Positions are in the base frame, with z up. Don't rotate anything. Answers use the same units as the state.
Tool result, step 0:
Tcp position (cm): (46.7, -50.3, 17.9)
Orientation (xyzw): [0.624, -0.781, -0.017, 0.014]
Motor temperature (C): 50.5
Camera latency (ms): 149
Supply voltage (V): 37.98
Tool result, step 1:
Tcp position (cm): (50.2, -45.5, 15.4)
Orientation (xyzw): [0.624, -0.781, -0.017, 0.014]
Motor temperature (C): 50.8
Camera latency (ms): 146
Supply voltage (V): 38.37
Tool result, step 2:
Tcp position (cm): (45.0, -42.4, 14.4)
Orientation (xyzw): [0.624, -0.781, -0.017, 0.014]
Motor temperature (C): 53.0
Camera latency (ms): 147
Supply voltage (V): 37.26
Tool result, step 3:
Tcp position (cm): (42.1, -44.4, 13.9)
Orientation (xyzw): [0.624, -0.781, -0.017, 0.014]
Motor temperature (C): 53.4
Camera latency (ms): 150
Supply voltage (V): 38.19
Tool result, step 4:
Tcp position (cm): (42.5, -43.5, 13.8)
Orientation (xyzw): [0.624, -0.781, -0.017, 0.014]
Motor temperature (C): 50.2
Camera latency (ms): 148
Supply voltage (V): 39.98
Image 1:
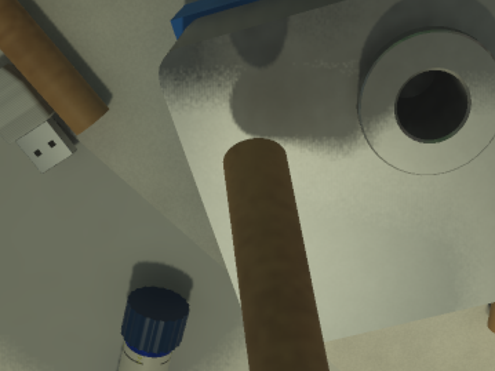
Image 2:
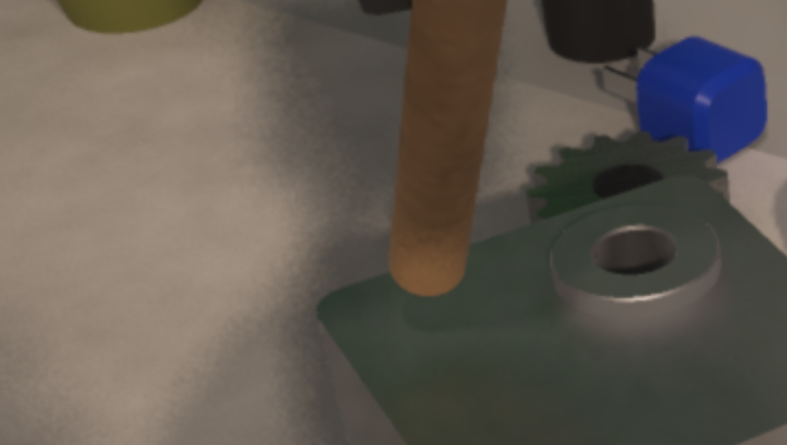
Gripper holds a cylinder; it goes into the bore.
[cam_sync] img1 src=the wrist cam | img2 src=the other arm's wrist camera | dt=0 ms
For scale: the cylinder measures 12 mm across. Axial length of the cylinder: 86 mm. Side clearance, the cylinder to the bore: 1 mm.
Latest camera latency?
148 ms
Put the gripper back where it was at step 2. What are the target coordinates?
(45.0, -42.4, 14.4)
